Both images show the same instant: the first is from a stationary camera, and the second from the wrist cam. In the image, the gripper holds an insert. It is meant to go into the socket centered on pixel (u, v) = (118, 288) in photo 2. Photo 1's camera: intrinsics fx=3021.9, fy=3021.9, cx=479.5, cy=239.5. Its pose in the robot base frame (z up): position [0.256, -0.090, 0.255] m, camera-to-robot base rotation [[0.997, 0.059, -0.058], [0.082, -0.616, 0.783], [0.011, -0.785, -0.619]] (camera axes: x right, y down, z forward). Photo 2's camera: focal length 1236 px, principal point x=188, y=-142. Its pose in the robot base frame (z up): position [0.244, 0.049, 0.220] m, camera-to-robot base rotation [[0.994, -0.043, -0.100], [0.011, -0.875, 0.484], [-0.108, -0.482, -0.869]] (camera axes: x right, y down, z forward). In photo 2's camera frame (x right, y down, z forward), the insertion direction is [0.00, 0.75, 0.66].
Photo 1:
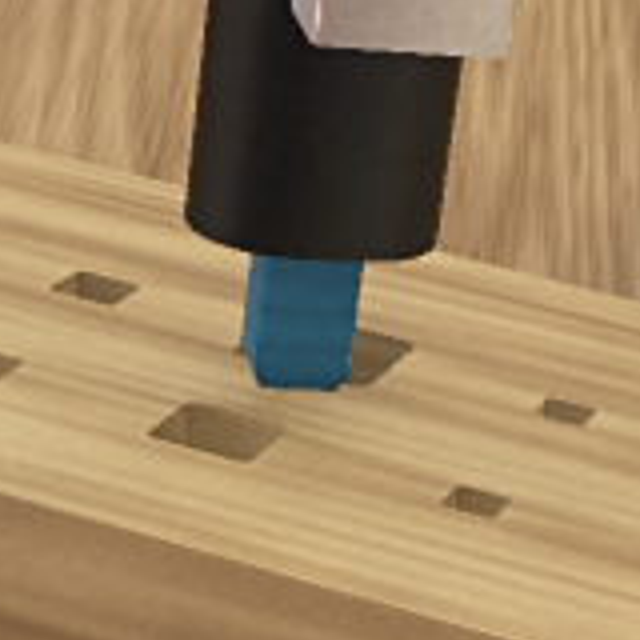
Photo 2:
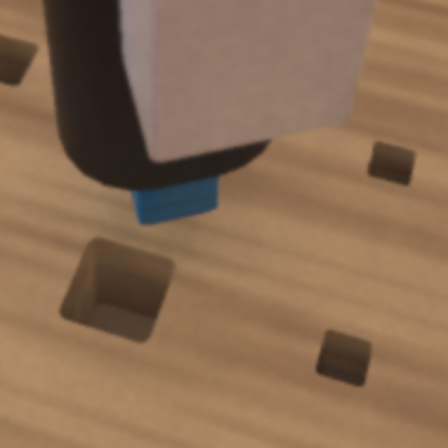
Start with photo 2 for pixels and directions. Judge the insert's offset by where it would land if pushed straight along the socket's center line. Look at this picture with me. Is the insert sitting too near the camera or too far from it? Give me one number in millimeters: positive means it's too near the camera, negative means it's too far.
-8.1 mm
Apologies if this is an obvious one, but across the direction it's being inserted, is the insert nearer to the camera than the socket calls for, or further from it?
further
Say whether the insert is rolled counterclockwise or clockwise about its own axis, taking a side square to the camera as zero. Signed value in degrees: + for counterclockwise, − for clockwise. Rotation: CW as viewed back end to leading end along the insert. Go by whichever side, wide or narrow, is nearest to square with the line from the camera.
12.5
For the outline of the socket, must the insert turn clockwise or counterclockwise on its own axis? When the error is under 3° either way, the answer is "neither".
Clockwise
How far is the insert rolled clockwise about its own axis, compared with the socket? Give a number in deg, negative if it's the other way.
-32.2
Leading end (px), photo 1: x=292, y=374
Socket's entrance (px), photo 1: x=219, y=430
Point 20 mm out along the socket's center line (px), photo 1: x=250, y=164
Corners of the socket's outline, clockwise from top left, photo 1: x=142, y=435, x=191, y=398, x=293, y=426, x=247, y=464
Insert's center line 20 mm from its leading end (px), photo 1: x=324, y=115
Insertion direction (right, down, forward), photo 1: [-0.14, 0.94, 0.33]
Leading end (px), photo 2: x=170, y=191
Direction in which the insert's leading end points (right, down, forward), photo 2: [0.00, 0.75, 0.66]
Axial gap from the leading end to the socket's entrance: 1.6 mm
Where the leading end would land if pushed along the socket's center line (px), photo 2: x=170, y=202
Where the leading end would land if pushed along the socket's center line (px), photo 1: x=289, y=395
